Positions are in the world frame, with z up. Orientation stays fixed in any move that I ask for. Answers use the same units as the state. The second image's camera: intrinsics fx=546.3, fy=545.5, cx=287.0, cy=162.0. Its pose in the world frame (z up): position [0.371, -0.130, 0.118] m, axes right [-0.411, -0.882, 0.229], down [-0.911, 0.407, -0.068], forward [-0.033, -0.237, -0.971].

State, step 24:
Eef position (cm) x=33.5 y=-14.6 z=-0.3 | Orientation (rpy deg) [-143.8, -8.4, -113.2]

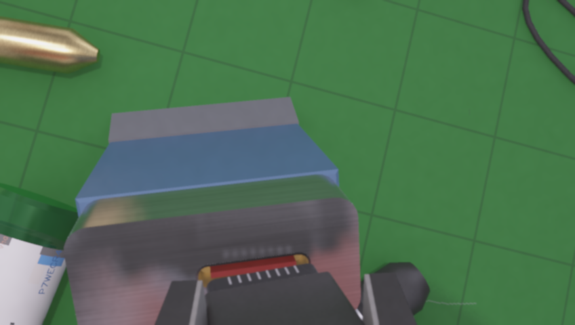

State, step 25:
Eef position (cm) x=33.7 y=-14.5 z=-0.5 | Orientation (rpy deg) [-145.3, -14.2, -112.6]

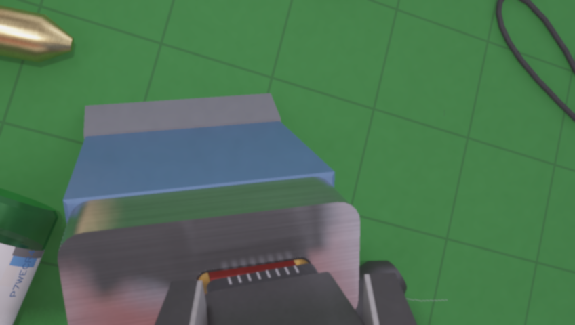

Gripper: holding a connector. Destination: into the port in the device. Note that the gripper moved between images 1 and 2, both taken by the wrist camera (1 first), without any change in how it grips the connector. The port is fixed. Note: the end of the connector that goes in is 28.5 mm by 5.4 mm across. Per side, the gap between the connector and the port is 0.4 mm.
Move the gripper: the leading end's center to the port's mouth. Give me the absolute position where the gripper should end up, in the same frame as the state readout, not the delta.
x=33.8 y=-14.4 z=-0.6
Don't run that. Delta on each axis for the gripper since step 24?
x=0.2 y=0.1 z=-0.2
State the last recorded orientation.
[-145.3, -14.2, -112.6]
